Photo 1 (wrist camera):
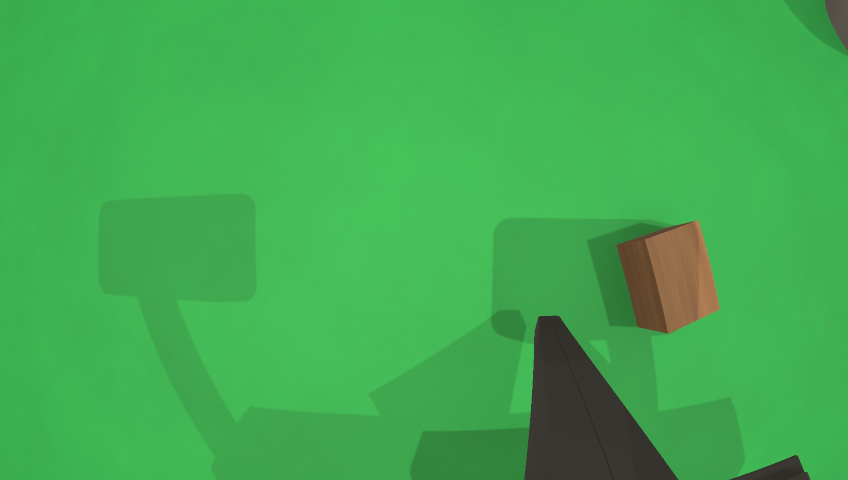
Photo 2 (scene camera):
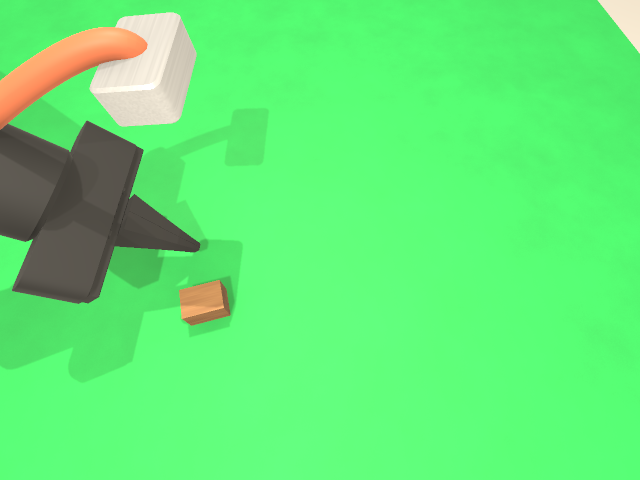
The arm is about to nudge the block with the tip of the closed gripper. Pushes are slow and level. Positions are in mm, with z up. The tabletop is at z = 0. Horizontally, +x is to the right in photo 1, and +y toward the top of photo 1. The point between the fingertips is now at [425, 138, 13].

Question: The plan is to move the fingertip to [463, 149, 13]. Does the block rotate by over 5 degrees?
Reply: No

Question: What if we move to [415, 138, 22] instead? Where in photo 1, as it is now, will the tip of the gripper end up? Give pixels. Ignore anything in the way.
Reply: [518, 326]

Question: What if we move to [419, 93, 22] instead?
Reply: [525, 473]

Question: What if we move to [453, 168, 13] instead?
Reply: [627, 220]

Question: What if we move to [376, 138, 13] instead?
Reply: [376, 323]

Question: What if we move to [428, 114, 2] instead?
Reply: [542, 387]
